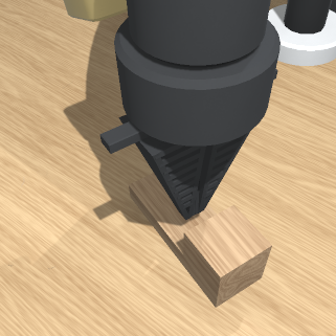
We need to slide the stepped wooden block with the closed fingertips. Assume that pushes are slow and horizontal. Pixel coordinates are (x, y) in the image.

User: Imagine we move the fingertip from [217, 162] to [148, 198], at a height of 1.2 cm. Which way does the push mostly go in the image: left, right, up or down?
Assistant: left

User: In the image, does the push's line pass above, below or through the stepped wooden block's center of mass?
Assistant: Above it

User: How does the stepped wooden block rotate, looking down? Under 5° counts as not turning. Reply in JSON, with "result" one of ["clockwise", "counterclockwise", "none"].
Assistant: {"result": "counterclockwise"}
